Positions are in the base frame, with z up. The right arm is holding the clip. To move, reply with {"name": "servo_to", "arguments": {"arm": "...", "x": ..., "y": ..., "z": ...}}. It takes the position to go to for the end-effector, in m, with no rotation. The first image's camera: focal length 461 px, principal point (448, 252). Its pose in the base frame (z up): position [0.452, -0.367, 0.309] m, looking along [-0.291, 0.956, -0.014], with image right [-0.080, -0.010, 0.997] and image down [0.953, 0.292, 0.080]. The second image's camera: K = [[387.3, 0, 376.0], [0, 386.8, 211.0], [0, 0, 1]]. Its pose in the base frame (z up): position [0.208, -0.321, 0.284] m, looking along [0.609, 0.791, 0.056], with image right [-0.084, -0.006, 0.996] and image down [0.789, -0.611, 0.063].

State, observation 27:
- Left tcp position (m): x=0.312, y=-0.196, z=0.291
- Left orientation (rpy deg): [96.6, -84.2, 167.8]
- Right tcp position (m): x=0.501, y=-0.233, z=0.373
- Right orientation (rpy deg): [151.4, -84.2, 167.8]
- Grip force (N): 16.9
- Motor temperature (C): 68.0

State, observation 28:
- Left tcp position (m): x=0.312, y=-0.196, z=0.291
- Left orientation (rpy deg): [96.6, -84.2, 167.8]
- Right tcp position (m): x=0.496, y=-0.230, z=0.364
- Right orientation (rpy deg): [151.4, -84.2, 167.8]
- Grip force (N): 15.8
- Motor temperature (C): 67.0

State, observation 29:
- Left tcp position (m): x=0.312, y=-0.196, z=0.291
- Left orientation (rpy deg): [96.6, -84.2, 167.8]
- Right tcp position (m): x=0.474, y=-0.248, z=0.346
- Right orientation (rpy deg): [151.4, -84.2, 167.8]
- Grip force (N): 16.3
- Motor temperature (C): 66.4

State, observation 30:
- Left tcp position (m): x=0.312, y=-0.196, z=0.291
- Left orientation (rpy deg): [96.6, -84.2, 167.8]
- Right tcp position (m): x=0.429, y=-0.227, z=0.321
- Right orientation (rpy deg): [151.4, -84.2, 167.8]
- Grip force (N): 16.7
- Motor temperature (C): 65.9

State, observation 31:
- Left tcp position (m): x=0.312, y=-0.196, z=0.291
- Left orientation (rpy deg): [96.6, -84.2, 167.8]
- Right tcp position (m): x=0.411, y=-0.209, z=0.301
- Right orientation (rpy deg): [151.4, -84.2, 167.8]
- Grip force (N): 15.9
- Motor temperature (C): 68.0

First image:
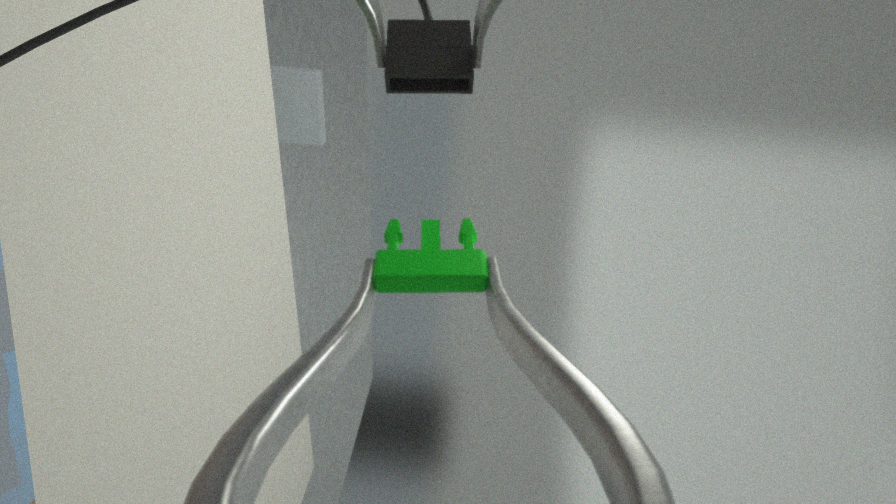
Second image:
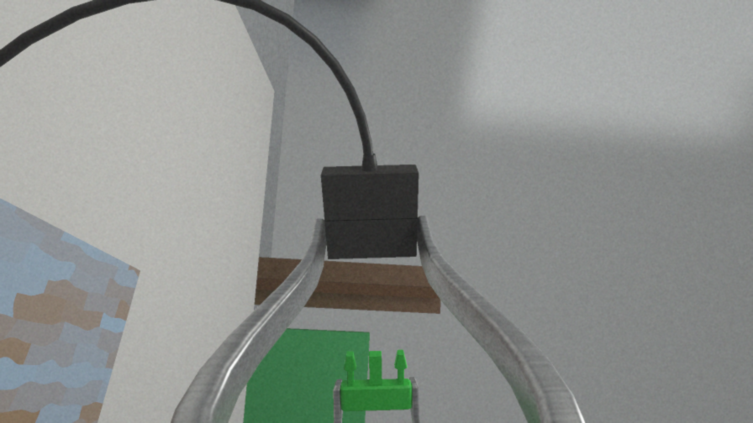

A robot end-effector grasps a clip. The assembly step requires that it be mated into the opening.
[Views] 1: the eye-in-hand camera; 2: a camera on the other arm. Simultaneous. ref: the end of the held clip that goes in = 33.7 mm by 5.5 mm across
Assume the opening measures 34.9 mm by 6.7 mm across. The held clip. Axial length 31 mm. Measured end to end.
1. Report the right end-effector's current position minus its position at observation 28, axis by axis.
x=-0.085, y=0.021, z=-0.063
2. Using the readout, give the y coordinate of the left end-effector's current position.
-0.196 m
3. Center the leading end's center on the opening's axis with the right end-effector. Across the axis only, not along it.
{"name": "servo_to", "arguments": {"arm": "right", "x": 0.409, "y": -0.217, "z": 0.301}}
